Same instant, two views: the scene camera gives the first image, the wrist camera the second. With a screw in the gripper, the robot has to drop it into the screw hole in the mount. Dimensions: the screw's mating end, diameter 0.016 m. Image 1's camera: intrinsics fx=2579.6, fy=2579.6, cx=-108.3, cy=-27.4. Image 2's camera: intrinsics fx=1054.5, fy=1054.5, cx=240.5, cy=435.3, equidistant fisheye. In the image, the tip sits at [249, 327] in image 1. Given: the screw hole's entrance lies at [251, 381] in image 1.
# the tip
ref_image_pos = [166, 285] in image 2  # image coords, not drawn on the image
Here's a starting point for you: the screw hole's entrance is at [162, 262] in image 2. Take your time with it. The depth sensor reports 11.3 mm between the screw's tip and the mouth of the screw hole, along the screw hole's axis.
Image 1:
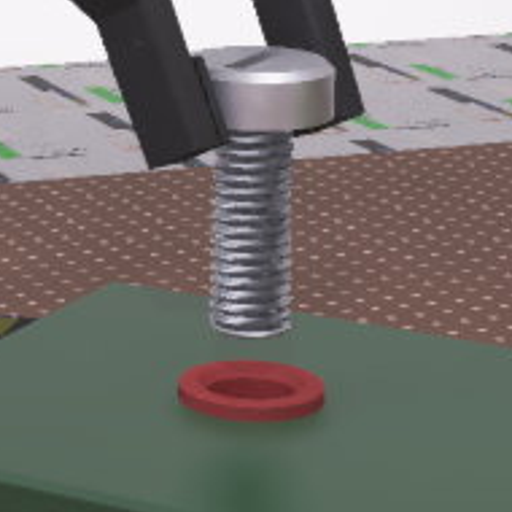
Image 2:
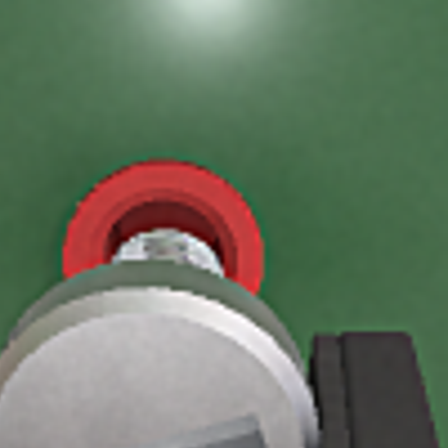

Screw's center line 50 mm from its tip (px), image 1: [255, 78]
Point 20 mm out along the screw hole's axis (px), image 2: [156, 304]
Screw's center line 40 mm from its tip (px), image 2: [151, 402]
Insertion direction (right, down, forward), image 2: [-0.03, -0.42, 0.91]
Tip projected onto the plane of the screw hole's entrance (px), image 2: [169, 263]
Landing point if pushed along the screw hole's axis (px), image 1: [248, 382]

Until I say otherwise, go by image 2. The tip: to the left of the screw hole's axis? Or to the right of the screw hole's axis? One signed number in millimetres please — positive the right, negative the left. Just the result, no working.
1.0

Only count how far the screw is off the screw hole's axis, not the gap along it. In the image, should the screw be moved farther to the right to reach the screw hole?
No
